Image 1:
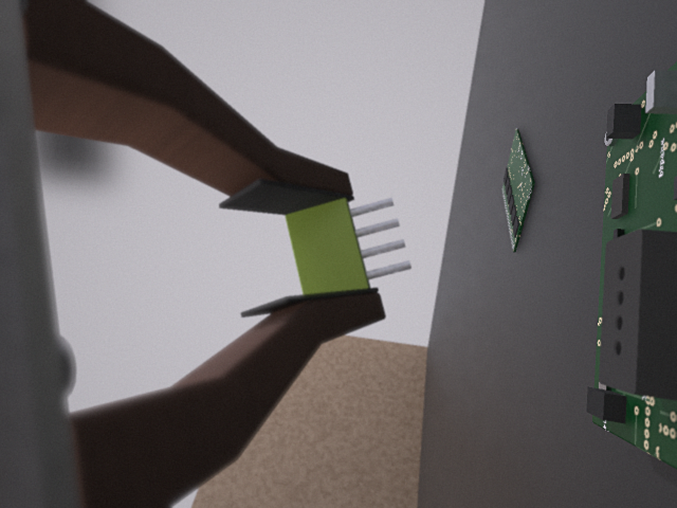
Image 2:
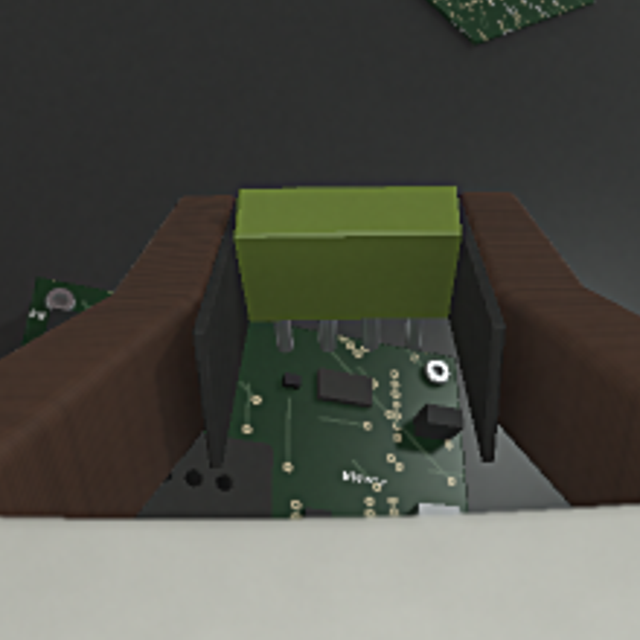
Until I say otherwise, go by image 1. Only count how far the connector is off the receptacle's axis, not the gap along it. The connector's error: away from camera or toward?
Away from the camera.
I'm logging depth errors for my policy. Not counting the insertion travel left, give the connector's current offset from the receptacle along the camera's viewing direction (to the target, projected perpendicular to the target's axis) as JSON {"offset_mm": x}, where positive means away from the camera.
{"offset_mm": 1.9}
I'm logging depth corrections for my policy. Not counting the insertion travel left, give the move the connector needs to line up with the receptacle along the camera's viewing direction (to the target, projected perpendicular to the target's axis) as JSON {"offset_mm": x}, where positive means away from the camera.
{"offset_mm": -1.9}
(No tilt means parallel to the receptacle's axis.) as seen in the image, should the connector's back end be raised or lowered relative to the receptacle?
it should be raised.
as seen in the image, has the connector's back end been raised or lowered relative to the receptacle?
it's been lowered.
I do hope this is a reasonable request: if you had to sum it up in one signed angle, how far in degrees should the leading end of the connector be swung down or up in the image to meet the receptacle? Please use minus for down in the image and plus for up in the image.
-21°
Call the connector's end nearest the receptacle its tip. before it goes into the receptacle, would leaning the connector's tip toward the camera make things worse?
no
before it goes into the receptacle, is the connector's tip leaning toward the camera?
no
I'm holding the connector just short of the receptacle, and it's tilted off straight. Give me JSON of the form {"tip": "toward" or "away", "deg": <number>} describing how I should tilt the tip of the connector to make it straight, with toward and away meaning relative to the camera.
{"tip": "toward", "deg": 4}
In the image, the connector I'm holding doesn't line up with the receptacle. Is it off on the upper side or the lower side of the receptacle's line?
upper
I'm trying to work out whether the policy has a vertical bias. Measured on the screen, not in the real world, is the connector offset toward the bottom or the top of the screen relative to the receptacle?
Top
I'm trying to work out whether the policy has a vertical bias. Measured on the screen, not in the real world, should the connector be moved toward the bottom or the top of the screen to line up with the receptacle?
Bottom
